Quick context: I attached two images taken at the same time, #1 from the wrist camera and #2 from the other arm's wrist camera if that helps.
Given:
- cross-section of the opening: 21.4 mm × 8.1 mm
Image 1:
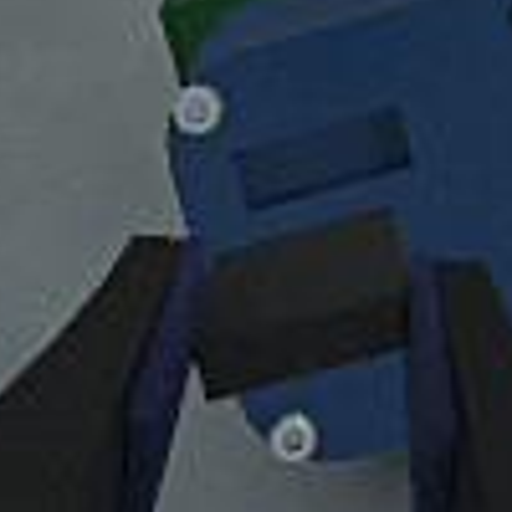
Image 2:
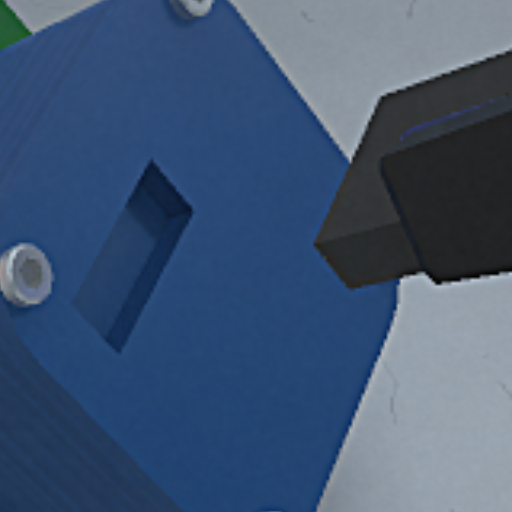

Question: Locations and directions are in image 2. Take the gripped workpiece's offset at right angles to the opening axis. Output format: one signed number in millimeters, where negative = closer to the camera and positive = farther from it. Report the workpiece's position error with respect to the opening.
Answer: -1
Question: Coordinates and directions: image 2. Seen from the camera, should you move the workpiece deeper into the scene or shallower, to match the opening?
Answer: Deeper
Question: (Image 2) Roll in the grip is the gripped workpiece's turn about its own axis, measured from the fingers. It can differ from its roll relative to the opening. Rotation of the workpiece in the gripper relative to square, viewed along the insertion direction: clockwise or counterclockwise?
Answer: Counterclockwise
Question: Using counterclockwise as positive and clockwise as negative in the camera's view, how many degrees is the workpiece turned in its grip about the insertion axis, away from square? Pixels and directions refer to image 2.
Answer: +21°
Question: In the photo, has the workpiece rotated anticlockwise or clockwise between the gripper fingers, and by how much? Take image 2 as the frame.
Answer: It has rotated 21° anticlockwise between the fingers.
